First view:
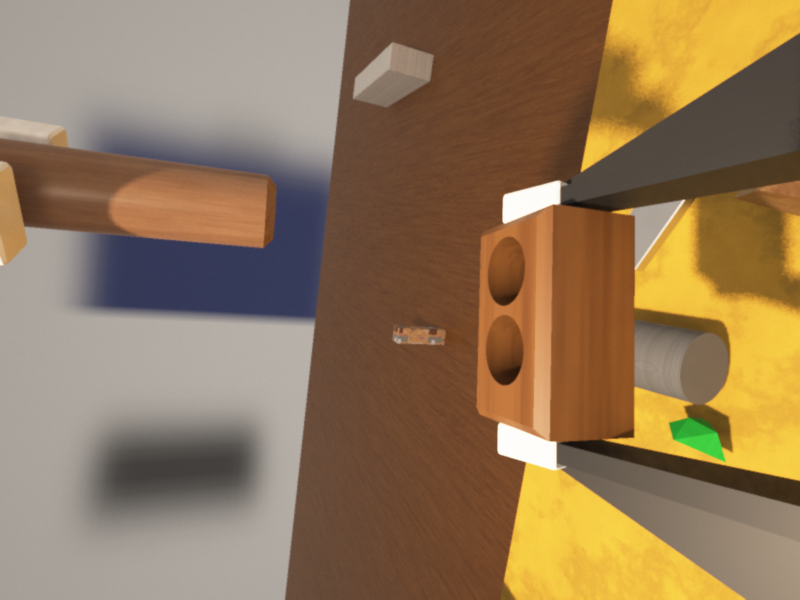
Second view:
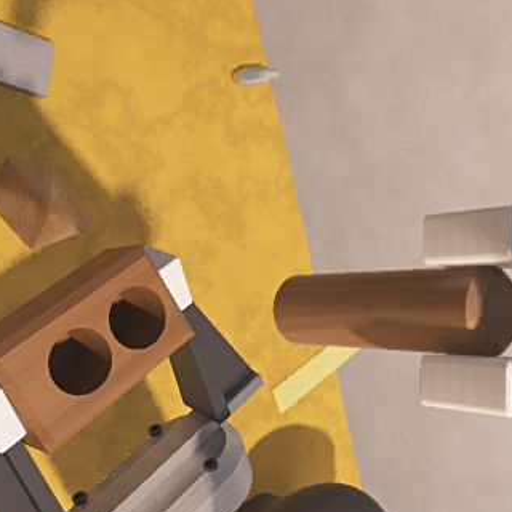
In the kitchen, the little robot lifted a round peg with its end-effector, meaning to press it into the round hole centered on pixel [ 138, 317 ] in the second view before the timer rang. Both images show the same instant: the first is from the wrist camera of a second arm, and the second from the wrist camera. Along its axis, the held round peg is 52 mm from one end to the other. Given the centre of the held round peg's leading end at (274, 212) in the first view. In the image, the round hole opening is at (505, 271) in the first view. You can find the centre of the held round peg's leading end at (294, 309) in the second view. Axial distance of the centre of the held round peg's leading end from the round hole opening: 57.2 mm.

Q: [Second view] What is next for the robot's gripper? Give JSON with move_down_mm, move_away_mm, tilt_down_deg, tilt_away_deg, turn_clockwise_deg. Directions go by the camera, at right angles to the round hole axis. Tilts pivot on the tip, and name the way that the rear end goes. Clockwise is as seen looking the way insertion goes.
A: {"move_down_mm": 2.9, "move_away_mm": -7.6, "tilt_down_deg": 0, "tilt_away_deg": 0, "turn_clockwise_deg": 0}
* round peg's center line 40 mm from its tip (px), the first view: (48, 187)
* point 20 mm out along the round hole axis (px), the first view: (432, 265)
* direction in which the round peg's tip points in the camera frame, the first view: [0.95, 0.06, 0.31]
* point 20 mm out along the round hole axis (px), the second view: (176, 318)
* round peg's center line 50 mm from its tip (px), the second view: (491, 311)
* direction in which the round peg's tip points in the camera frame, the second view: [-0.63, 0.03, 0.78]
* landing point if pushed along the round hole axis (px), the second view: (162, 307)
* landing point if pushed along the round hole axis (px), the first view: (510, 239)
